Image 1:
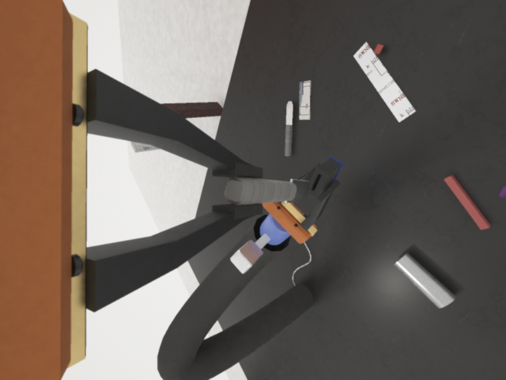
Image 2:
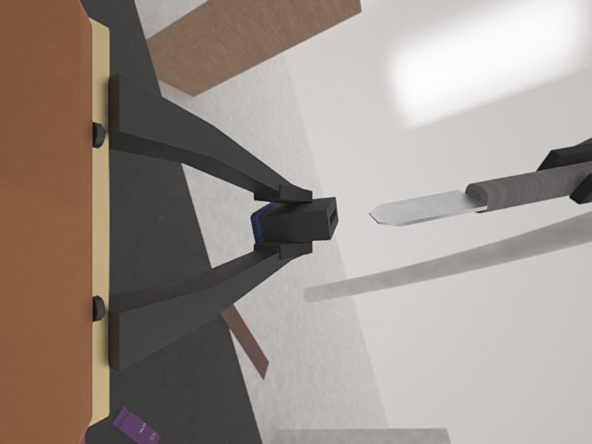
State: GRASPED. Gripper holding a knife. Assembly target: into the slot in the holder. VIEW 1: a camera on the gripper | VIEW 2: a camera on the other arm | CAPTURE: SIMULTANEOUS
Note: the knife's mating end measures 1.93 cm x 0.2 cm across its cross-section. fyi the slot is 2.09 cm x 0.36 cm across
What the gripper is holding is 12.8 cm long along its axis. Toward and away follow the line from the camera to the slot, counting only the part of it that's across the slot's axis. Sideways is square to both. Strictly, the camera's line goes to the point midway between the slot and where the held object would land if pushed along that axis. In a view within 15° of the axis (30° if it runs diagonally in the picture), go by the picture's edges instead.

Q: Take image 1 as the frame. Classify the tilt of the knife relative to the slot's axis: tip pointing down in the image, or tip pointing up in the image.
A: down

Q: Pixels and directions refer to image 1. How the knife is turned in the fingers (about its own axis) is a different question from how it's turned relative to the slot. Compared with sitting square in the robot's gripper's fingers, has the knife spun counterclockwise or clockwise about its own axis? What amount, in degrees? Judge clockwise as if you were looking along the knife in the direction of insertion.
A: clockwise, 16°

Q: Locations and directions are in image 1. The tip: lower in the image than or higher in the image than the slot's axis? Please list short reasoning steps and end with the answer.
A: Tip at [308, 191], slot at [316, 182]
Gap along the axis ≈ 18.9 mm
Pushed straight in, it lands at [317, 184]
Its miss has a component of 2.3 px down in the image
Scale that way ≈ 0.97 px/mm
Offset = 2.3 / 0.97 = 2.4 mm
Final answer: lower

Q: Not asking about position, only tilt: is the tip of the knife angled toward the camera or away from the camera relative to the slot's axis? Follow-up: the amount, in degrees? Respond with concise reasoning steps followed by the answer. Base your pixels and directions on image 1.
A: Tip at [308, 191]
50 mm back along its center line: [289, 190]
If it were straight, that would be at [278, 212]
The difference has a component of 17.3 px toward the camera
At about 0.89 px/mm, that's 17.3 / 0.89 = 19.4 mm
Its back end leans asin(19.4 / 50) = 23° that way, so its tip points away from the camera
Final answer: away, 23°

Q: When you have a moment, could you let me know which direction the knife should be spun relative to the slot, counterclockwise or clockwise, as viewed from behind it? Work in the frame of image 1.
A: Clockwise

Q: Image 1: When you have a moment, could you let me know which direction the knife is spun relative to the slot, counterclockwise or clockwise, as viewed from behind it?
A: Counterclockwise
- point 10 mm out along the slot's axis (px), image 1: [311, 185]
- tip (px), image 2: [373, 218]
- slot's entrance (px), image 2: [333, 216]
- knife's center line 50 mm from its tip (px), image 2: [468, 199]
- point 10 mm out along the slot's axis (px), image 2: [353, 214]
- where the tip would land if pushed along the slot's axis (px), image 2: [333, 221]
